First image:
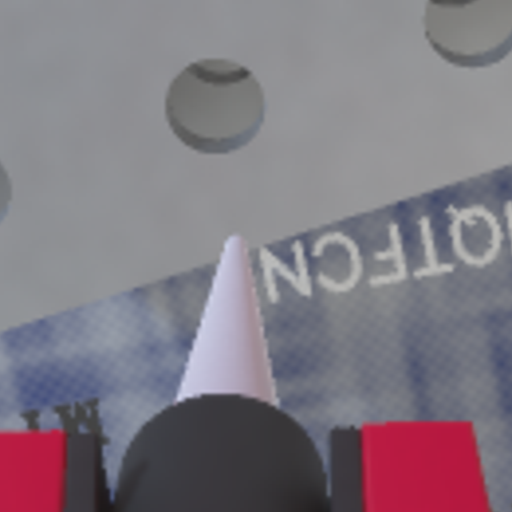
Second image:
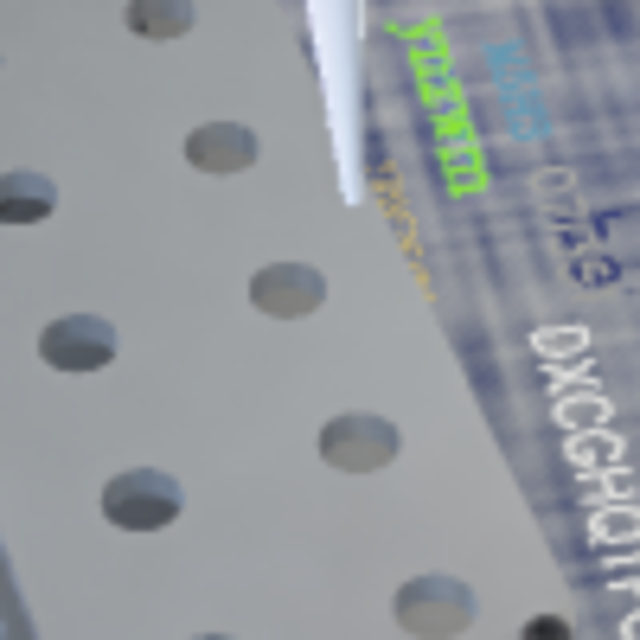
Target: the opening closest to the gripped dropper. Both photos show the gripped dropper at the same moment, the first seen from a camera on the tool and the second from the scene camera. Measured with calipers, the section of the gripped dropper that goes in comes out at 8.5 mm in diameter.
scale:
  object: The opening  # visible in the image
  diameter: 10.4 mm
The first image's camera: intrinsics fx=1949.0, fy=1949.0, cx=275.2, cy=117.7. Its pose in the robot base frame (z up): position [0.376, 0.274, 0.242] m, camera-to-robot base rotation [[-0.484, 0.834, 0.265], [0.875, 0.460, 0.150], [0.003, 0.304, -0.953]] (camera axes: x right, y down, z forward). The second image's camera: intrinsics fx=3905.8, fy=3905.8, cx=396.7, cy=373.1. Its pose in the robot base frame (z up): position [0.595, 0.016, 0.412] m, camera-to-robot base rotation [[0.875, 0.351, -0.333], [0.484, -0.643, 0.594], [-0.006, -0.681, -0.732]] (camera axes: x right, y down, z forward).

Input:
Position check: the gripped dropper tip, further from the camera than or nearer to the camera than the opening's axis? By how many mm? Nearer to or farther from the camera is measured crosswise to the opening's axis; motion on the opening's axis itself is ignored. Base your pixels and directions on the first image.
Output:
Nearer, 0.4 mm

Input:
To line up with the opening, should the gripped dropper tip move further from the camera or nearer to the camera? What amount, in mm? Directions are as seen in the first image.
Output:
Further, 0.4 mm
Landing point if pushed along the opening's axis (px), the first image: (242, 104)
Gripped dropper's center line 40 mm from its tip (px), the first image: (224, 443)

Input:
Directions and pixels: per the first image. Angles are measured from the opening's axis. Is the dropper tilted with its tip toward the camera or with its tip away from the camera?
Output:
It's tilted 3° with its tip away from the camera.
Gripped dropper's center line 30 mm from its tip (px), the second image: (336, 9)
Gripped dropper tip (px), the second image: (353, 200)
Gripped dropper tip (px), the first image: (236, 244)
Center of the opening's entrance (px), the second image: (359, 442)
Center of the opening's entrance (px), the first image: (215, 106)
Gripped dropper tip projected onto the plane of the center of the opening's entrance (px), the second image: (357, 425)
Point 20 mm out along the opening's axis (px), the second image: (356, 331)
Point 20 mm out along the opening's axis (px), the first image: (209, 170)
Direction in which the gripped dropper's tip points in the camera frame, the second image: [0.05, 0.68, 0.73]

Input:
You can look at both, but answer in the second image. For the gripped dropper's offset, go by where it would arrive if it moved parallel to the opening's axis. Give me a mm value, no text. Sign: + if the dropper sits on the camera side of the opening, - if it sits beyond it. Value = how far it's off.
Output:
-2.8

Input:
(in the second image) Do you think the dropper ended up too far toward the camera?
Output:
No
